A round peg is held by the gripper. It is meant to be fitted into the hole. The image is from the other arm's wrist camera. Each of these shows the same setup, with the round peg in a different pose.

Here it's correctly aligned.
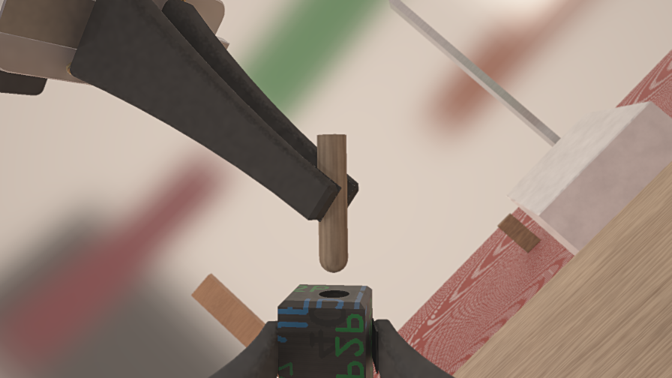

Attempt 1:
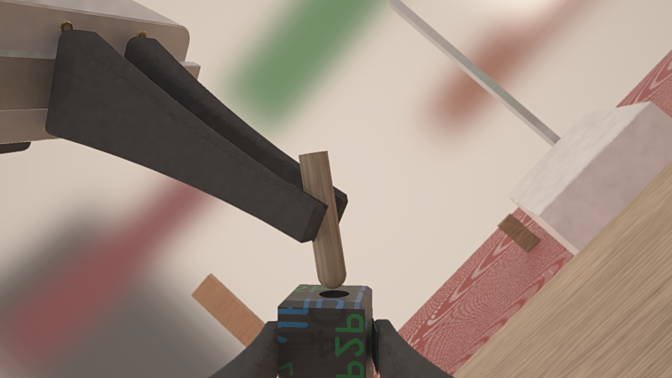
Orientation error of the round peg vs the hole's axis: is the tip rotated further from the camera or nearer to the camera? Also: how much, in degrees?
0.1 degrees nearer
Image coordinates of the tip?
[334, 288]
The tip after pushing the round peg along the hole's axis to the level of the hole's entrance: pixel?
[334, 293]
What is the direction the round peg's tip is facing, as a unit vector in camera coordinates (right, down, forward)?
[0.15, 0.99, 0.04]

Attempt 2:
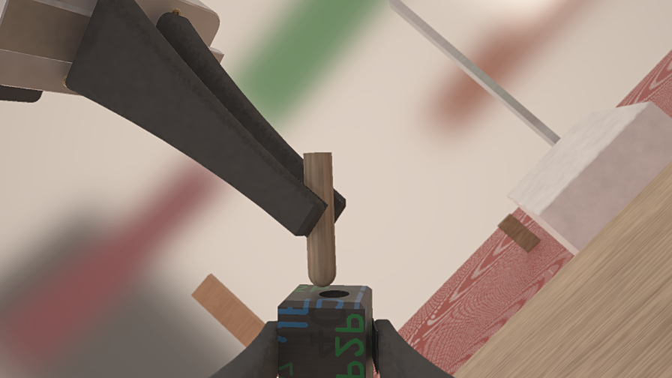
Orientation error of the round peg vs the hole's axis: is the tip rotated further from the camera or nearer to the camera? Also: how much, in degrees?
0.6 degrees nearer
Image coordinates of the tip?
[322, 286]
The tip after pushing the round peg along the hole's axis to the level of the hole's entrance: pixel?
[322, 291]
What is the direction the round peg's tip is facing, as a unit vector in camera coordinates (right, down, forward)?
[0.04, 1.00, 0.03]

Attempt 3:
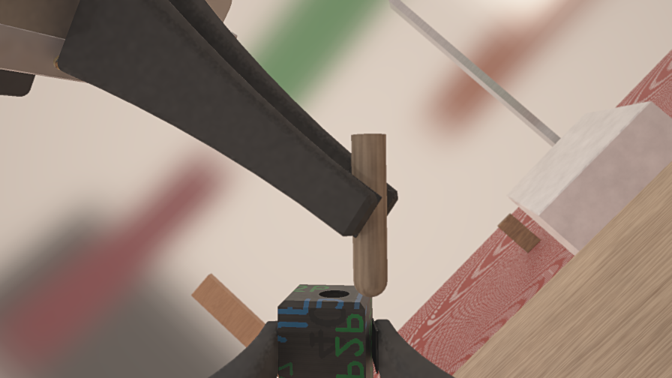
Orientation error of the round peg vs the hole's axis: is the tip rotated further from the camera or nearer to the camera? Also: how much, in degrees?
0.0 degrees
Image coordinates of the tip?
[370, 296]
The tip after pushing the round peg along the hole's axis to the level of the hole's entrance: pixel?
[370, 315]
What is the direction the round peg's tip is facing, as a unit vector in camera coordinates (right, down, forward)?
[0.02, 1.00, 0.04]

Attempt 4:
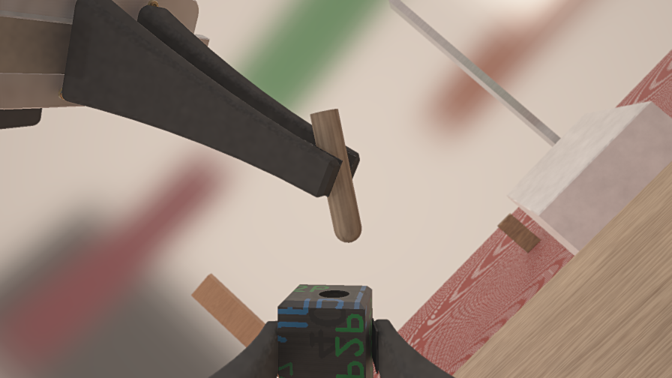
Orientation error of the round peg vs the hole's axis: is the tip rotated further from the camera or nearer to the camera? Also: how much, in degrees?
3.4 degrees further
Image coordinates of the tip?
[350, 242]
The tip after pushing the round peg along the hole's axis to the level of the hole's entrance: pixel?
[351, 288]
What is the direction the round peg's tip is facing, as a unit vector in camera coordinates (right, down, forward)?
[0.20, 0.98, 0.10]

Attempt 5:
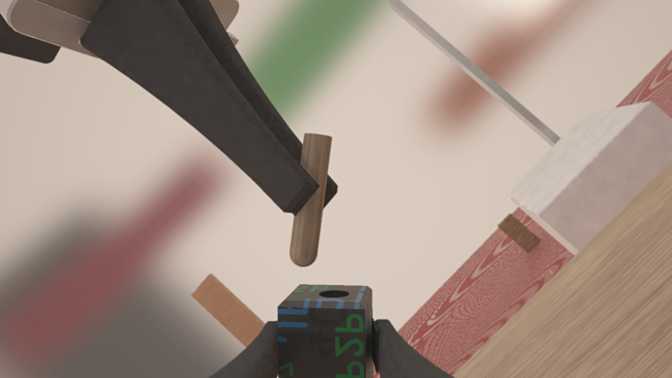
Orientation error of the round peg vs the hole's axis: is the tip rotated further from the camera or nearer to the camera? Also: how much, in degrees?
1.8 degrees nearer
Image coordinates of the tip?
[301, 266]
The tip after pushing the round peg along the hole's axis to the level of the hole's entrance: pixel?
[302, 290]
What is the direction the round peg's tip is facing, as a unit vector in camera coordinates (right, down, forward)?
[-0.13, 0.99, 0.00]

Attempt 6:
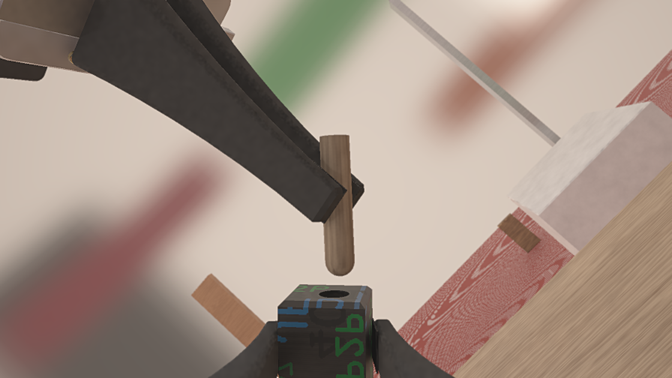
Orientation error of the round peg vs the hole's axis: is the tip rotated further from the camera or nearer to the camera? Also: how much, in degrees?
1.5 degrees nearer
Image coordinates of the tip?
[340, 275]
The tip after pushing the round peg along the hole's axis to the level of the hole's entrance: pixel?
[340, 296]
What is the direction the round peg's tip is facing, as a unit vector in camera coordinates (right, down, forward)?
[0.04, 1.00, 0.01]

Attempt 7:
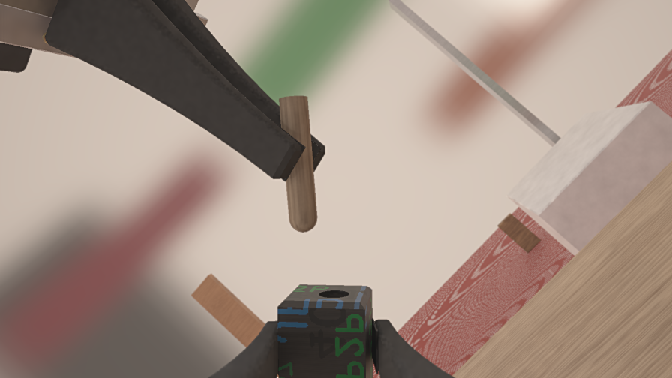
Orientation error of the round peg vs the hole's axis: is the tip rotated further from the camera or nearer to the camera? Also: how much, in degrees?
0.3 degrees nearer
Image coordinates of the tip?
[304, 231]
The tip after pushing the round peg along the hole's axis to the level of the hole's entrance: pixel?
[305, 291]
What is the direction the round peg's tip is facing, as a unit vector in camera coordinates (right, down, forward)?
[0.08, 1.00, 0.04]
